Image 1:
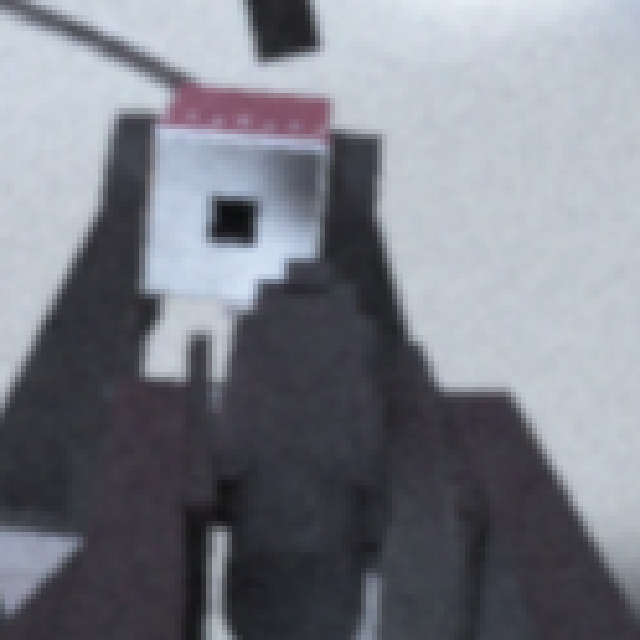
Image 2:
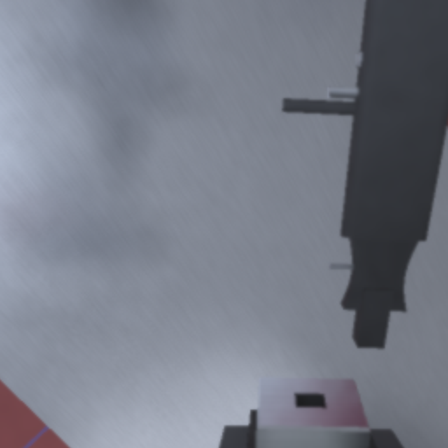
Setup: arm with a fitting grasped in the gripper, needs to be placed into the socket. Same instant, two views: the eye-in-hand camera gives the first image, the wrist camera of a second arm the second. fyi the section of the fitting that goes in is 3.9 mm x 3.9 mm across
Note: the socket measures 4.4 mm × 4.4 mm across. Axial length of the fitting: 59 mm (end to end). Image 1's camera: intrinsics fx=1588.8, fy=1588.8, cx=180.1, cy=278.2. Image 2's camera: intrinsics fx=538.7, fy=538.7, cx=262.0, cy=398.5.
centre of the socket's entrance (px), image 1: [233, 221]
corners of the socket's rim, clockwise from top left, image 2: [295, 393], [323, 393], [325, 407], [296, 407]
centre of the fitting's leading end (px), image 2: [367, 343]
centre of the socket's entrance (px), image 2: [310, 400]
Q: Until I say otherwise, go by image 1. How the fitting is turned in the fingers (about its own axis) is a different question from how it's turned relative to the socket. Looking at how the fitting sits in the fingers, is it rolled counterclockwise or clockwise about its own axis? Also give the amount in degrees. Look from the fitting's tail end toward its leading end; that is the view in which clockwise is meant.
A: Hard to tell from this view: somewhere between 9° clockwise and 22° counterclockwise. A closer look or another angle would help.
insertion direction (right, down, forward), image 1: [0.11, -0.29, 0.95]
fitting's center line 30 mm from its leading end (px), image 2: [403, 98]
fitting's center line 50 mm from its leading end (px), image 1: [295, 529]
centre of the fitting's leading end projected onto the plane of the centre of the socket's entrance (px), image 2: [359, 407]
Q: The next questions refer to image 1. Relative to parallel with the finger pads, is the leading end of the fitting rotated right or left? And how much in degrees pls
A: right, 5°
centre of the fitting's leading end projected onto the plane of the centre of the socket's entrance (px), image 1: [310, 247]
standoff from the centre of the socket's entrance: 10.3 mm
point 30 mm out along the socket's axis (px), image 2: [325, 190]
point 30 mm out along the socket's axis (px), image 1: [200, 324]
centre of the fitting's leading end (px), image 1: [306, 279]
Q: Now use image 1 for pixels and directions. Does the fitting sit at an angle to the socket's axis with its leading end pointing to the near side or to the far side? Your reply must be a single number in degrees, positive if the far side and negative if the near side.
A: 1
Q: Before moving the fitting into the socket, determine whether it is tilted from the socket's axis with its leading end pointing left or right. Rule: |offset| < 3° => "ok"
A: ok
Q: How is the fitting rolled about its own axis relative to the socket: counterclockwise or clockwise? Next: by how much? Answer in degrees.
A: Can't tell exactly from this view: somewhere between 21° clockwise and 9° counterclockwise. I'd look again from closer, or from another side.
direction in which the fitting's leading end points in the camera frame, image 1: [0.09, -0.28, 0.96]
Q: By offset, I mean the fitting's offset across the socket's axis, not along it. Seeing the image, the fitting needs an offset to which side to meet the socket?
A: The left
